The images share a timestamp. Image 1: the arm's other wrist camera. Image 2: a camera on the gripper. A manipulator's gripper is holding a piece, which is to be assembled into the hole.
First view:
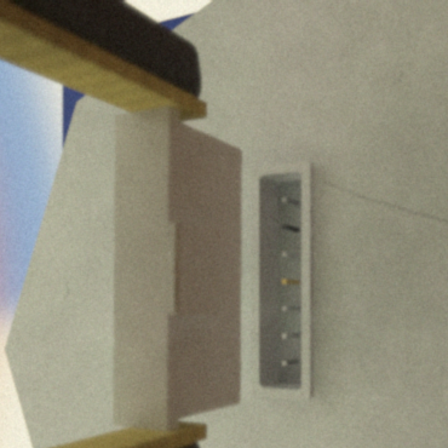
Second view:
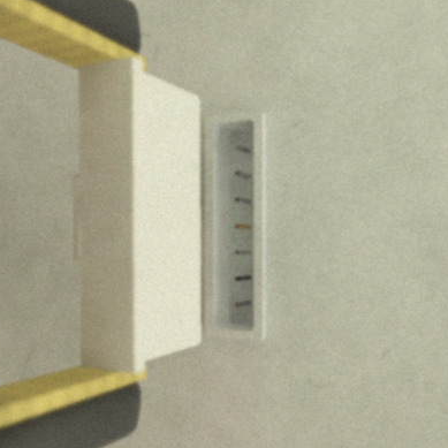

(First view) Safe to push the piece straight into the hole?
Yes. It's lined up and straight, so push it straight in.
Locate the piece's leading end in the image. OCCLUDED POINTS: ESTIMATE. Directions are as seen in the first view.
[219, 276]
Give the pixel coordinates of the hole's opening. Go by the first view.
[279, 281]
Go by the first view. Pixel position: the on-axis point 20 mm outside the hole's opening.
[210, 276]
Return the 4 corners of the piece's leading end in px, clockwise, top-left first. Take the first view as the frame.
[198, 153], [243, 147], [241, 404], [196, 401]
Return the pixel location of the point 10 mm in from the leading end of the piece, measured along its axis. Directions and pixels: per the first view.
[174, 272]
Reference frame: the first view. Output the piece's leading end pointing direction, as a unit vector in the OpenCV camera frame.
[0.49, 0.01, 0.87]
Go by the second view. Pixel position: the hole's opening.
[233, 225]
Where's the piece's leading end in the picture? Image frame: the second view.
[178, 221]
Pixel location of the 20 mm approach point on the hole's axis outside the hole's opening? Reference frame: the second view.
[169, 220]
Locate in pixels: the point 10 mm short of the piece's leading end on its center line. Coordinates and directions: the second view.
[137, 218]
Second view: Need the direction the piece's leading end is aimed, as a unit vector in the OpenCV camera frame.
[0.49, -0.01, 0.87]
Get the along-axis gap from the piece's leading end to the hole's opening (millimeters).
17.7 mm
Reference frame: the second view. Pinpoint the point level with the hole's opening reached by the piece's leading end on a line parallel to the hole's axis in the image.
[233, 225]
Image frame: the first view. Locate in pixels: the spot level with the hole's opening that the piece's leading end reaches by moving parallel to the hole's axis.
[279, 281]
